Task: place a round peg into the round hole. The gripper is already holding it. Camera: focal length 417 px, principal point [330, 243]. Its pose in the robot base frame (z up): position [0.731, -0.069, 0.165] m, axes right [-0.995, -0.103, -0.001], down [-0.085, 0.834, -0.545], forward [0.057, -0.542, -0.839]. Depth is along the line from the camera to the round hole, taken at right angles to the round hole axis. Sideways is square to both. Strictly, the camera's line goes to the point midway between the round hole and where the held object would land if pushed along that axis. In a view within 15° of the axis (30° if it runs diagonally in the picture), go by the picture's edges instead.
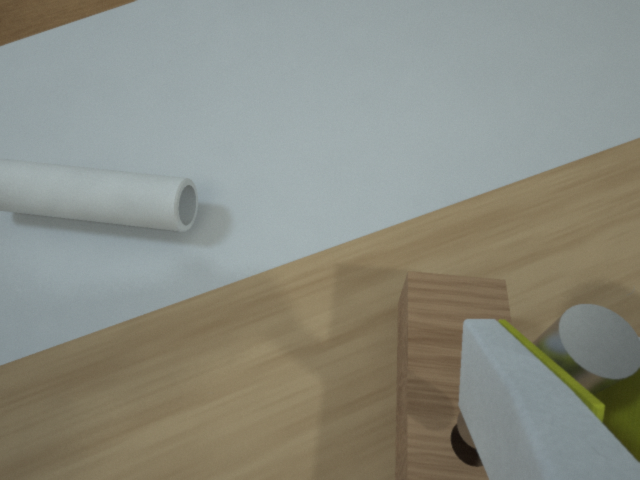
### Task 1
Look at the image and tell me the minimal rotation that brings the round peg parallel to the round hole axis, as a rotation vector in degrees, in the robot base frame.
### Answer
[-2, 0, 0]

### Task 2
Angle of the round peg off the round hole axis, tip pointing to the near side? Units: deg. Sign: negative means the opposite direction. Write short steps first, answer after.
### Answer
Tip at [479, 426]
50 mm back along its center line: [558, 369]
If it were straight, that would be at [560, 377]
The difference has a component of 3.4 px to the far side
At about 4.87 px/mm, that's 3.4 / 4.87 = 0.7 mm
Its back end leans asin(0.7 / 50) = 1° that way, so its tip points to the near side
=> 1

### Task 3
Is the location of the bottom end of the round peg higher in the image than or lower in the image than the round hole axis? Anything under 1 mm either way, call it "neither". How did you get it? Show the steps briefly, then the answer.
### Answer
Tip at [479, 426], round hole at [472, 442]
Gap along the axis ≈ 10.3 mm
Pushed straight in, it lands at [468, 432]
Its miss has a component of 10.4 px toward the top of the picture
Scale that way ≈ 3.82 px/mm
Offset = 10.4 / 3.82 = 2.7 mm
=> Higher

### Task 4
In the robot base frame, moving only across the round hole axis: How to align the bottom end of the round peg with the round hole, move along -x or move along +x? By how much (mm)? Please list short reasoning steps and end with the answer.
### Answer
Move toward the bottom of the picture ≈ 2.7 mm, along [-0.51, 0.86, 0.00]
Move to the far side ≈ -0.6 mm, along [-0.86, -0.51, 0.00]
x: 2.7 × -0.51 + -0.6 × -0.86 = -0.9 mm
=> 0.9 mm -x

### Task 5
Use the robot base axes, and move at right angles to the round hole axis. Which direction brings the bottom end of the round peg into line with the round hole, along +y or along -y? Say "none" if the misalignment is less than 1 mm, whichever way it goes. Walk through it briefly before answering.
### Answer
Move toward the bottom of the picture ≈ 2.7 mm, along [-0.51, 0.86, 0.00]
Move to the far side ≈ -0.6 mm, along [-0.86, -0.51, 0.00]
y: 2.7 × 0.86 + -0.6 × -0.51 = 2.6 mm
=> +y

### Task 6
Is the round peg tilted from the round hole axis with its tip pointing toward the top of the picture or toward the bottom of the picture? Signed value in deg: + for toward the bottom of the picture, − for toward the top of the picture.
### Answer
2

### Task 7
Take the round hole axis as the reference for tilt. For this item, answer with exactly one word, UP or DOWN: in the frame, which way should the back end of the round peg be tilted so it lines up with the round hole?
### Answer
DOWN

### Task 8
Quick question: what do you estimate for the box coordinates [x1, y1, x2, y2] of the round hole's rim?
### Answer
[450, 418, 495, 466]

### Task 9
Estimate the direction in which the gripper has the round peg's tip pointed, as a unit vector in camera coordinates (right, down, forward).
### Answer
[0.00, 0.57, 0.82]
